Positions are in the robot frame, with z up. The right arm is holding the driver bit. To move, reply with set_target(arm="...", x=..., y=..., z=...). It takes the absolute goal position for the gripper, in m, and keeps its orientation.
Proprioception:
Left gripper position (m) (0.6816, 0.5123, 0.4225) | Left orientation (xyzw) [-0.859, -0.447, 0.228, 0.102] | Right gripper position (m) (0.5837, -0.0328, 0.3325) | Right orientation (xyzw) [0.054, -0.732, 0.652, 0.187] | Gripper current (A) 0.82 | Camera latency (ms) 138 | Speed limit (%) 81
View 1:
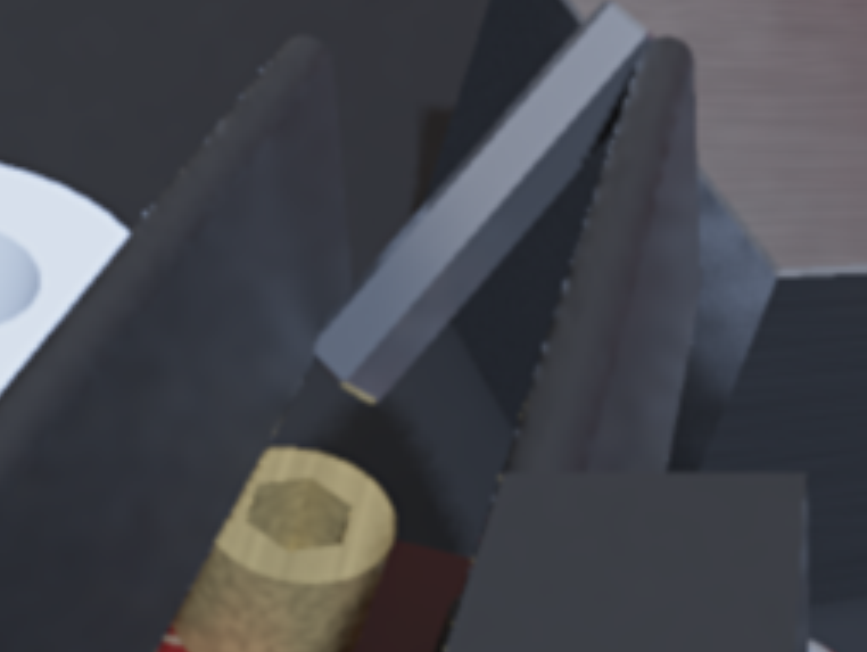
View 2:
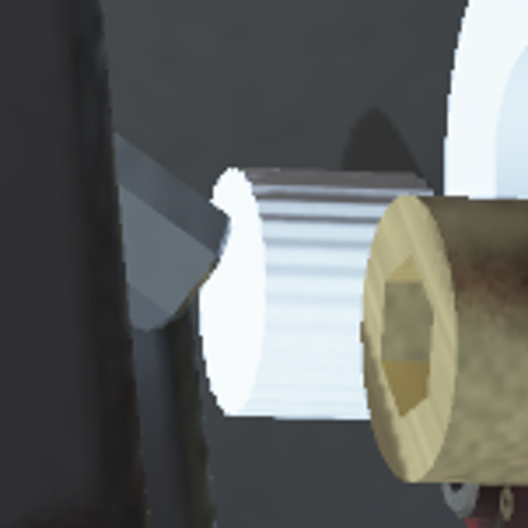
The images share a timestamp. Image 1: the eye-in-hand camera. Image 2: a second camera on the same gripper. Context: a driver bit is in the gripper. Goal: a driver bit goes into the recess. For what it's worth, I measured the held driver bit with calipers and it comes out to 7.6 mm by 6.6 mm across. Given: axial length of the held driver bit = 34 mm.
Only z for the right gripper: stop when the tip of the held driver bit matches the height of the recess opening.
set_target(arm="right", x=0.5837, y=-0.0328, z=0.3224)

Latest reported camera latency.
138 ms
